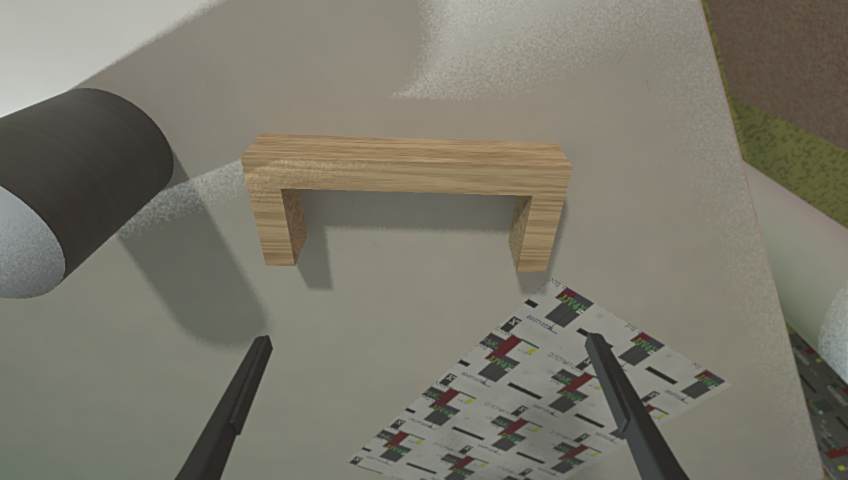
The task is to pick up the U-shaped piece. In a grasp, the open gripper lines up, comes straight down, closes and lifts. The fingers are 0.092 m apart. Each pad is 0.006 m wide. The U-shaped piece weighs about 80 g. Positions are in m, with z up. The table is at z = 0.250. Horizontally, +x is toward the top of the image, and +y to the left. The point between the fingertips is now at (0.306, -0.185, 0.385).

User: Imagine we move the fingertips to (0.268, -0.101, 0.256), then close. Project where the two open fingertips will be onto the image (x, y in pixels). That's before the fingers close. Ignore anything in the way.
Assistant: (209, 218) and (362, 216)

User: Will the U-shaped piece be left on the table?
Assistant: No
